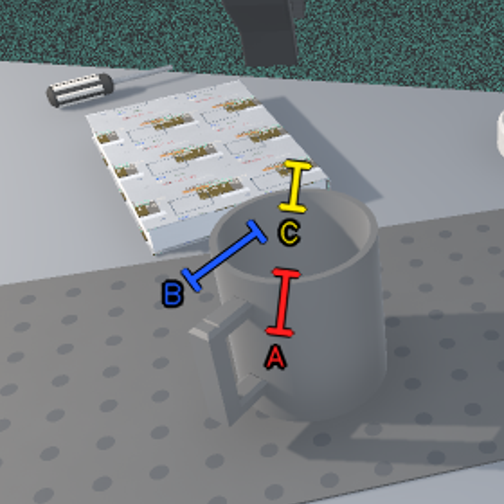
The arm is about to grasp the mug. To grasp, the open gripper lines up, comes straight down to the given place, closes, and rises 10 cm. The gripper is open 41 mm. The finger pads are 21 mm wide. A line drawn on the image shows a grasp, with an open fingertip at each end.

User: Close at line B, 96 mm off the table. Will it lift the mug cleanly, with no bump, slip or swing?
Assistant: No.
